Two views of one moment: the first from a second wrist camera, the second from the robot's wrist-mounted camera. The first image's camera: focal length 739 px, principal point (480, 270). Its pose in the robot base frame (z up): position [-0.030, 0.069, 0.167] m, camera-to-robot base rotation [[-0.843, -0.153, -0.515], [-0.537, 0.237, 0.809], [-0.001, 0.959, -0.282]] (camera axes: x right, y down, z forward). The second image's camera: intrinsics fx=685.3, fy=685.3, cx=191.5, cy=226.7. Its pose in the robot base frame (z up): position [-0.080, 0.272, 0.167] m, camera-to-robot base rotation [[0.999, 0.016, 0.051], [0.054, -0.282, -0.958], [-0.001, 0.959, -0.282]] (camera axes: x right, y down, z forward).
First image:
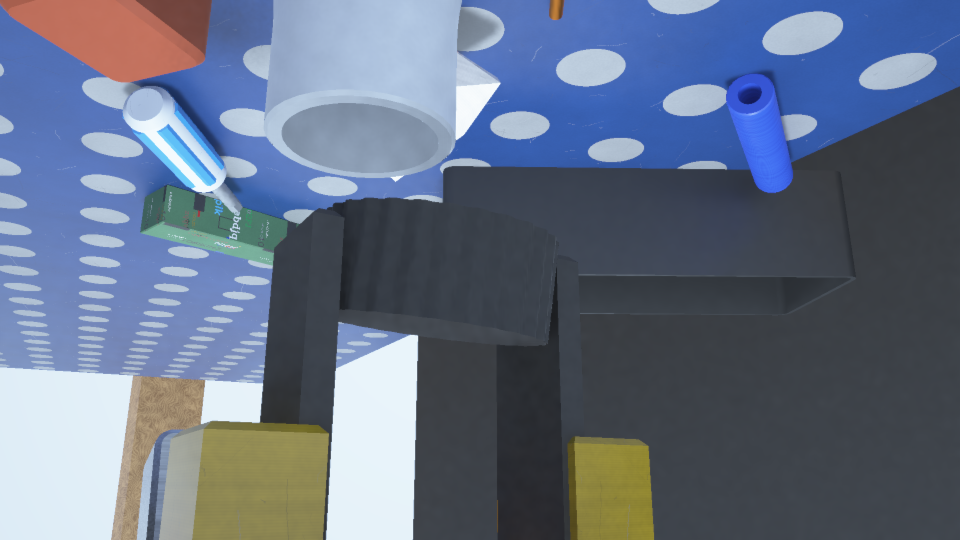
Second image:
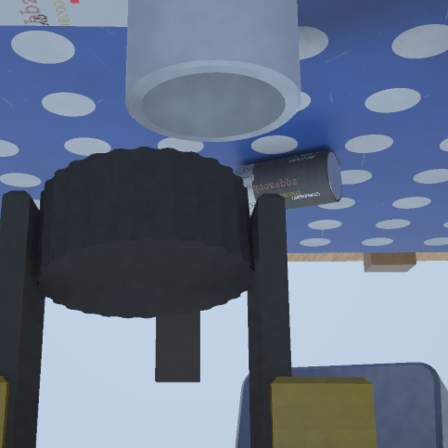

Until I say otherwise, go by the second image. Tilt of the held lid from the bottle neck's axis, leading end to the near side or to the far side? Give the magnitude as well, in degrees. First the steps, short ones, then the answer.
If it were straight, the held lid would be seen about 72° from end-on
It's seen about 62° from end-on
Its tail end leans 72 - 62 = 10° to the near side, so its leading end points to the far side
Final answer: far side, 10°
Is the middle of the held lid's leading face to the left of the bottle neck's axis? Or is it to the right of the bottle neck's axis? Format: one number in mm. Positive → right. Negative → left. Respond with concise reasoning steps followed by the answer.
Leading end at (145, 202), bottle neck at (212, 108)
Gap along the axis ≈ 14.6 mm
Pushed straight on, it lands at (146, 123)
Its miss has a component of 65.9 px left
Scale that way ≈ 5.82 px/mm
Offset = 65.9 / 5.82 = 11.3 mm
Final answer: -11.3
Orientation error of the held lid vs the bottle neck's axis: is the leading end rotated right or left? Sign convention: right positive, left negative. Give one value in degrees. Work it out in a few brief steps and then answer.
Leading end at (145, 202)
10 mm back along its center line: (146, 256)
If it were straight, that would be at (143, 259)
The difference has a component of 3.0 px right
At about 6.07 px/mm, that's 3.0 / 6.07 = 0.5 mm
Its tail end leans asin(0.5 / 10) = 3° that way, so its leading end points left
Final answer: -3
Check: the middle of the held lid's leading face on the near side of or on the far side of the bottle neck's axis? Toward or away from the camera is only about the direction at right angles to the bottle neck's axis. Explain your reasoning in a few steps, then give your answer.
The second image: leading end at (145, 202), bottle neck at (212, 108)
The first image: leading end at (443, 231), bottle neck at (361, 141)
Let g be the gap along the axis, d the offset away from the second image's camera, and s the offset to the right in the second image
s ≈ -11.3 mm
In the second image it looks 15.6 mm out along the axis: 0.9 g + 0.44 d + 0.02 s = 15.6
In the first image it looks 12.3 mm out along the axis: 0.9 g - 0.41 d - 0.15 s = 12.3
Solving: g = 14.6 mm, d = 6.1 mm
Final answer: far side
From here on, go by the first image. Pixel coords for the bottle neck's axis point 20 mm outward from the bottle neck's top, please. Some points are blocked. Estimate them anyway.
(354, 264)
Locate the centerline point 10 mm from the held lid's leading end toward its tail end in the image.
(433, 296)
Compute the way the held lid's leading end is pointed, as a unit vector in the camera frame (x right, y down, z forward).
[0.13, -0.98, 0.17]
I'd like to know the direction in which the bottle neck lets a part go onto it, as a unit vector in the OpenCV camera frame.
[0.00, -0.96, 0.28]
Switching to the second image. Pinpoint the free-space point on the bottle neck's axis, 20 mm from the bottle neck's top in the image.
(213, 222)
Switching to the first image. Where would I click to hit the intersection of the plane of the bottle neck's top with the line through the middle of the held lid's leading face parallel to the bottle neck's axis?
(444, 142)
